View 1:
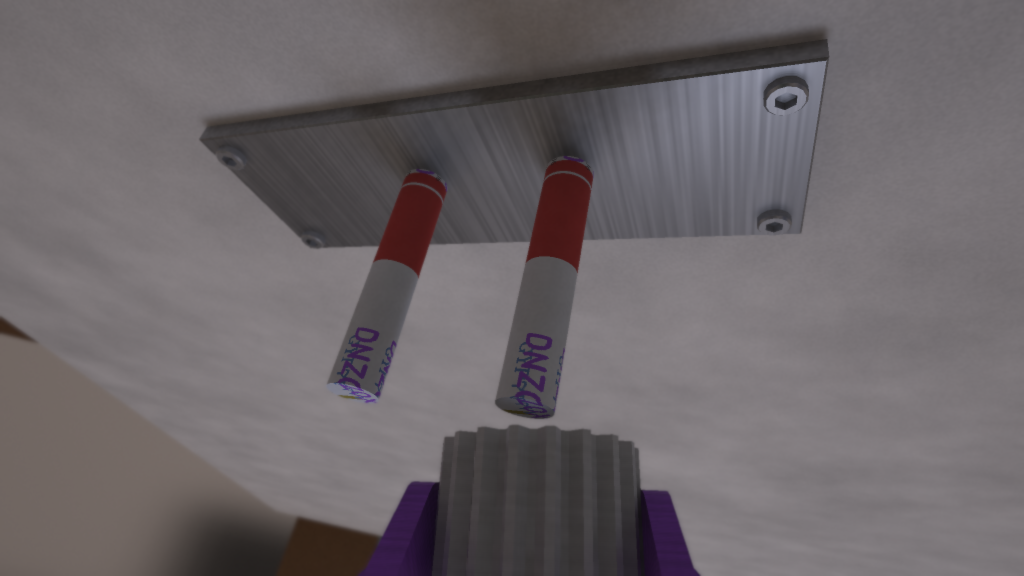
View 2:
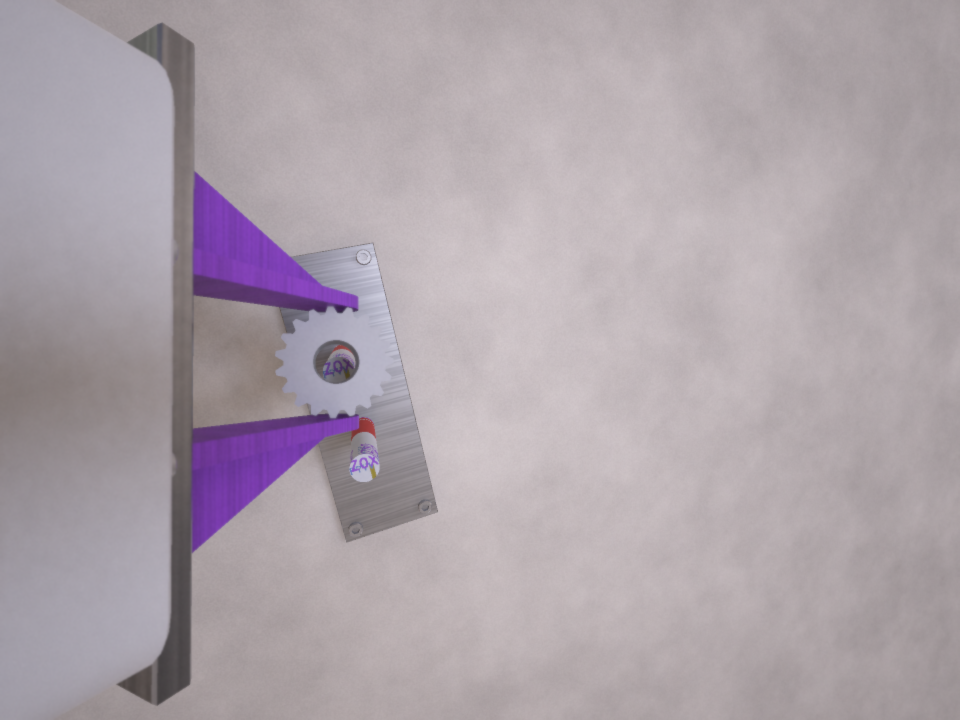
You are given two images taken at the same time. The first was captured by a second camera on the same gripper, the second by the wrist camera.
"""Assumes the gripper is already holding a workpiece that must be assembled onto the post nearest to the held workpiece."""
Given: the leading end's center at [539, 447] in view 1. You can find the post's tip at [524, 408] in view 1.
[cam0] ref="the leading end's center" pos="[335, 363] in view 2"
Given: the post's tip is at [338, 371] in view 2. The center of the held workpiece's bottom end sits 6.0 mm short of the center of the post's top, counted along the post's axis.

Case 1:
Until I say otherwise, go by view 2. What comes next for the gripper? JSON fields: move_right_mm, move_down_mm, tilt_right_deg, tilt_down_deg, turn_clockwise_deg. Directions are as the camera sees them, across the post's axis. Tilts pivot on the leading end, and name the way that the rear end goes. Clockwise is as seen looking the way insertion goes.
{"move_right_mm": 0.6, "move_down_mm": 3.6, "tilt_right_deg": -4, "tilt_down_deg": 8, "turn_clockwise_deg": 0}
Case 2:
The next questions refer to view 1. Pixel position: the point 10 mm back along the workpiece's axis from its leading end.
[537, 517]
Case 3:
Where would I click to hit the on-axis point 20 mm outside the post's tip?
[498, 541]
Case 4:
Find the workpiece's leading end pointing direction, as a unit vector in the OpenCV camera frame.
[0.05, -0.89, 0.45]
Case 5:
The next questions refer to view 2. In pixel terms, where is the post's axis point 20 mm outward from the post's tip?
[335, 382]
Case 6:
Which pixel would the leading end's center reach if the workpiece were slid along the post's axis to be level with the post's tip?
[336, 360]
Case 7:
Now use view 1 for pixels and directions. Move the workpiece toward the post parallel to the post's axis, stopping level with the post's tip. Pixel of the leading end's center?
[546, 410]
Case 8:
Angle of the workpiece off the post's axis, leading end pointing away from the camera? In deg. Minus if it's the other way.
-3
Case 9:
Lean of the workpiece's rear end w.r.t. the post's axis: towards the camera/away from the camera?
Away
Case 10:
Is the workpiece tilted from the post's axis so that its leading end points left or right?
Left
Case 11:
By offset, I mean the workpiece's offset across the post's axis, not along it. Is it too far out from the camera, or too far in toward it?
Too far in toward the camera, 1.0 mm.
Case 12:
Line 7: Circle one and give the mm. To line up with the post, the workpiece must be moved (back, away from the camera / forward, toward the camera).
Back, away from the camera, 1.0 mm
